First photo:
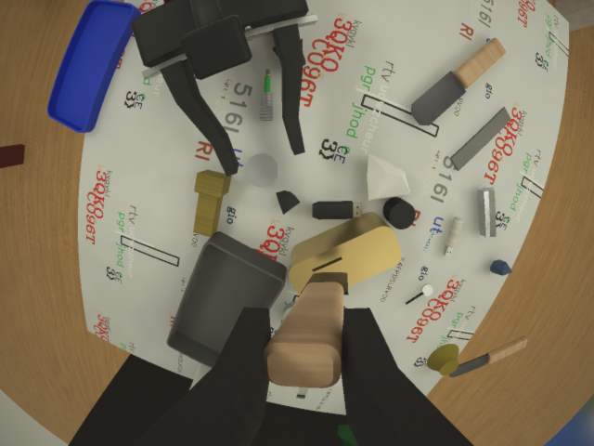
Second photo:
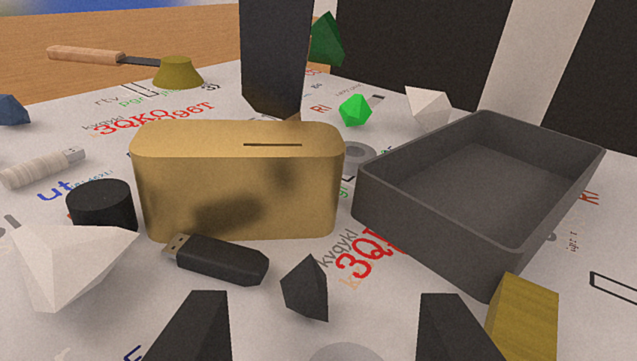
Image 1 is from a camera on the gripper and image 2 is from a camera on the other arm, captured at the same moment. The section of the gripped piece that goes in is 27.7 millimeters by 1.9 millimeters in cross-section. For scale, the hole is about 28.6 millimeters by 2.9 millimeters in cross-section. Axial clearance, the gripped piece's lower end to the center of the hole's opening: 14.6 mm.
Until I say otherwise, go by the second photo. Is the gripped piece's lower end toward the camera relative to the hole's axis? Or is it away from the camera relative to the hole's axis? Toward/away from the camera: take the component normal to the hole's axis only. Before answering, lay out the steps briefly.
The second photo: leading end at [270, 115], hole at [273, 144]
The first photo: leading end at [330, 272], hole at [327, 264]
Let g be the gap along the axis, d the offset away from the second photo's camera, and s the offset to the right in the second photo
s ≈ -1.6 mm
In the second photo it looks 13.7 mm out along the axis: 0.89 g + 0.45 d = 13.7
In the first photo it looks 7.4 mm out along the axis: 0.43 g + 0.88 d + 0.18 s = 7.4
Solving: g = 14.6 mm, d = 1.6 mm
=> away
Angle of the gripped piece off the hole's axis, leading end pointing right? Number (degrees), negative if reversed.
-1
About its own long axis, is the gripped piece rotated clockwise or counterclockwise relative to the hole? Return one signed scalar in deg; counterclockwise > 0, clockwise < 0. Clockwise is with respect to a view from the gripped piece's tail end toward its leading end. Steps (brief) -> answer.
Across its leading end, its midline runs from [256, 111] to [284, 119]
Matched to the hole, that would run from [255, 115] to [285, 115]
So it's rolled about 22° clockwise
=> -22
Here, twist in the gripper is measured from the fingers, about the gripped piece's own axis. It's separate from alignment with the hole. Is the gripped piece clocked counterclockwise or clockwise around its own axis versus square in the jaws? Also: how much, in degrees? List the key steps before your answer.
Across its leading end, its midline runs from [256, 111] to [284, 119]
Square in the fingers, that would run from [256, 111] to [284, 120]
So it's rolled about 2° counterclockwise
=> counterclockwise, 2 deg
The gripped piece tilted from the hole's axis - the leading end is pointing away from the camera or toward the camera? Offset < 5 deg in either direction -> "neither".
away
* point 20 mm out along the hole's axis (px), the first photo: [328, 274]
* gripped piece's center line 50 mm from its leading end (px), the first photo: [326, 285]
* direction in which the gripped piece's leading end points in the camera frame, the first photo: [0.17, 0.01, 0.98]
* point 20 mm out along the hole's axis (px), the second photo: [274, 106]
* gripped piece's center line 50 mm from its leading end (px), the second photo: [275, 11]
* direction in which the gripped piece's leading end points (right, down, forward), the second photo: [-0.12, 0.63, 0.76]
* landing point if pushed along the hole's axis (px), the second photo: [269, 143]
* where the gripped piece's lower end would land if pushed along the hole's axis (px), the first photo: [329, 265]
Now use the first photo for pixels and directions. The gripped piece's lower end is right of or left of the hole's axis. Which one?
right
